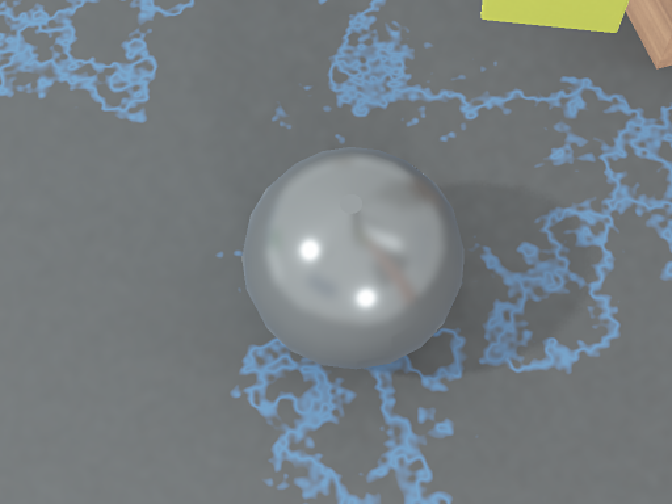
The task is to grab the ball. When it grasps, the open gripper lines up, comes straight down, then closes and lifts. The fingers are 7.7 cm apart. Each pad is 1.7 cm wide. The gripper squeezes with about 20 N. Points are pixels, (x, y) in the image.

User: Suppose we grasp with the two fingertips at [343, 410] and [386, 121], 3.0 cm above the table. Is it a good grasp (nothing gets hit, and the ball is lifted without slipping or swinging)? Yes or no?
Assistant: Yes
